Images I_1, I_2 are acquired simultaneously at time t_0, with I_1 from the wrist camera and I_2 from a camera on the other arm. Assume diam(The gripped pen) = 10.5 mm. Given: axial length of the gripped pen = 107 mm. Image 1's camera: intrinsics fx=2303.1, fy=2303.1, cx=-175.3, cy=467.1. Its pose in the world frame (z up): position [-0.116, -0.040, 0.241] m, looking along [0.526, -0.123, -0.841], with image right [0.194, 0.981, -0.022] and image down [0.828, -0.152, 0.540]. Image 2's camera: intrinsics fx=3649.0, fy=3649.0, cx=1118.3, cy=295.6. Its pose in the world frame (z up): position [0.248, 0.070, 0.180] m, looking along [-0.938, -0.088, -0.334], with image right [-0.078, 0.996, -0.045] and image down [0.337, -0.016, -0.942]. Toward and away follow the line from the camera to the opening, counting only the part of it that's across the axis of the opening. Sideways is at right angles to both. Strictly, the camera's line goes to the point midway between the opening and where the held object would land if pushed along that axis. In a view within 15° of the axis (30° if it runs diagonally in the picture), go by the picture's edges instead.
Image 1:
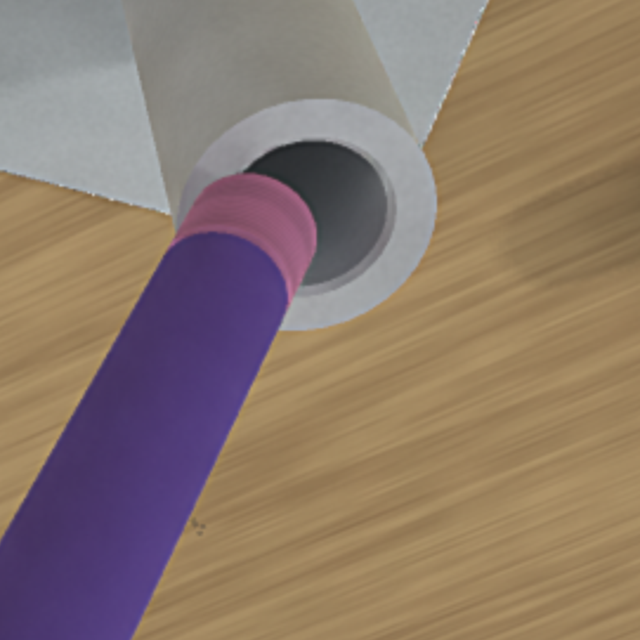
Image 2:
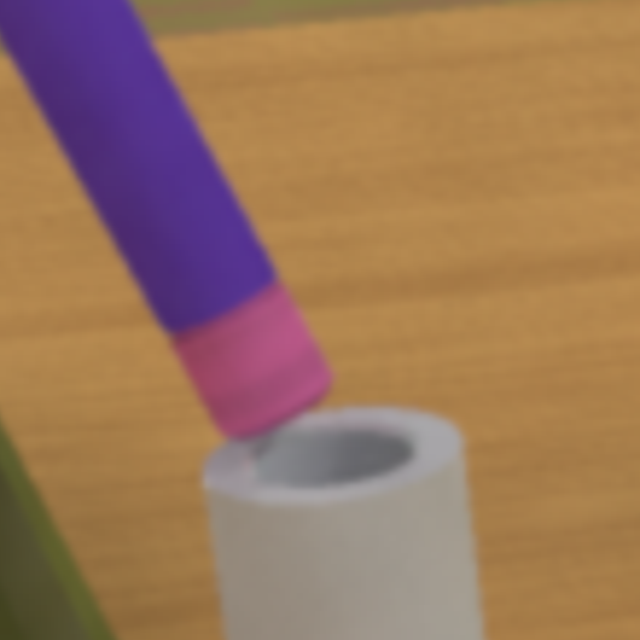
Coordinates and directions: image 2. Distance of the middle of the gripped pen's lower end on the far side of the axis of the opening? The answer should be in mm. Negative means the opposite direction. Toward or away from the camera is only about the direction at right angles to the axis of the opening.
+3

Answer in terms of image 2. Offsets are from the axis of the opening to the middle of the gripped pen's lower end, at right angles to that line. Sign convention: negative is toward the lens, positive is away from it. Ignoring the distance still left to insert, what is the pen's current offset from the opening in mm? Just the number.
3

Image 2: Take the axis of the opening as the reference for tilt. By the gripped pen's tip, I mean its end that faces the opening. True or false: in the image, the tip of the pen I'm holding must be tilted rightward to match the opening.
False

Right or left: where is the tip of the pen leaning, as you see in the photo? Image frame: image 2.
right

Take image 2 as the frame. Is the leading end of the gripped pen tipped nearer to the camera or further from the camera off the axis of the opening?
nearer

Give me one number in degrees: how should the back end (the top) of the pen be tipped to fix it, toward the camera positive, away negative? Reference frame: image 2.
+8°

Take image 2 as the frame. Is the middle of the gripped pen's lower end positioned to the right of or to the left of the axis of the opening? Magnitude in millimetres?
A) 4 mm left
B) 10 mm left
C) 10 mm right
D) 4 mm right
A
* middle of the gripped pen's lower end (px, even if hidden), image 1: (255, 225)
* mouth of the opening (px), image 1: (306, 218)
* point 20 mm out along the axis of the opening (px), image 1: (347, 338)
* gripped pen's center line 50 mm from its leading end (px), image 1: (63, 592)
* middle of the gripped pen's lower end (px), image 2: (282, 414)
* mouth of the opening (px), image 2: (332, 454)
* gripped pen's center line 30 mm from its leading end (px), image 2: (106, 96)
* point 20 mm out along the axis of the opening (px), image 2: (304, 225)
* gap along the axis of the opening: 3 mm
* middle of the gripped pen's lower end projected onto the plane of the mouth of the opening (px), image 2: (286, 447)
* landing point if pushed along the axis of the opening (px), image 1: (250, 209)
